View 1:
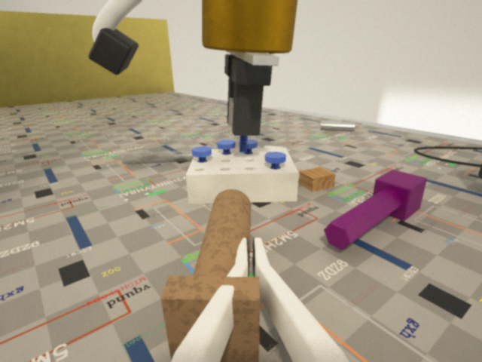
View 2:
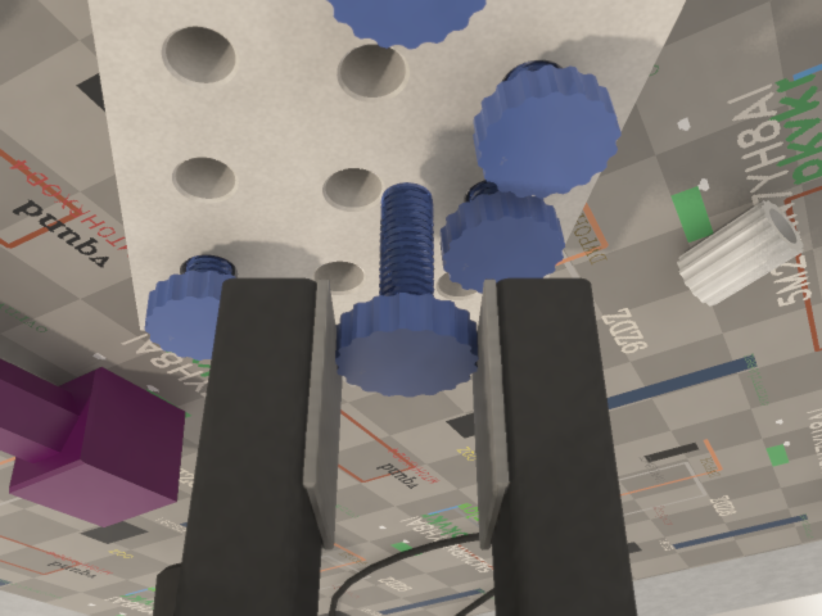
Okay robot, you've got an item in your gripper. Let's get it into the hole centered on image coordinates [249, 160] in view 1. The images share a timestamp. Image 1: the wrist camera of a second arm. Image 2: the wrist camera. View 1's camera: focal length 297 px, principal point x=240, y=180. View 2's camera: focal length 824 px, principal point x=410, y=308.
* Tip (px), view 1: x=242, y=151
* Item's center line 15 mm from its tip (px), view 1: x=243, y=137
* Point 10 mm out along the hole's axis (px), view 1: x=249, y=150
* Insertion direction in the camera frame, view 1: [0.02, 0.92, 0.39]
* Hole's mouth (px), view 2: x=353, y=190
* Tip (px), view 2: x=407, y=198
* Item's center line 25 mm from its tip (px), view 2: x=406, y=342
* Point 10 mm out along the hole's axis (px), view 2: x=356, y=238
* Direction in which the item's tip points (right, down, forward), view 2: [0.00, -0.85, 0.53]
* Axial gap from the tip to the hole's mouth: 6.6 mm
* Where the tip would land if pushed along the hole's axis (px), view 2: x=403, y=167
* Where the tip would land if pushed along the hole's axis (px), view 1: x=243, y=157
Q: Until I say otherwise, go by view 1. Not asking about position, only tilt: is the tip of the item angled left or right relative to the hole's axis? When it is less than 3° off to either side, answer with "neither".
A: Left
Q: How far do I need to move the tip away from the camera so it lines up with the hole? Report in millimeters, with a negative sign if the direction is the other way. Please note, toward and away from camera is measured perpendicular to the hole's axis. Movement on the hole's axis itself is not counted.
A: -7.0
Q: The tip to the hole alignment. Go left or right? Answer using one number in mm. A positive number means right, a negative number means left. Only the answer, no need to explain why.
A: 6.0
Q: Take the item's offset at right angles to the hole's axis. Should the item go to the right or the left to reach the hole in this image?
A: The right
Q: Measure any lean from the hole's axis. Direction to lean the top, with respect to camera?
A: Away from the camera.
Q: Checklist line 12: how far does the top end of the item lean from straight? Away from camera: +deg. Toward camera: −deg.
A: -3.6°
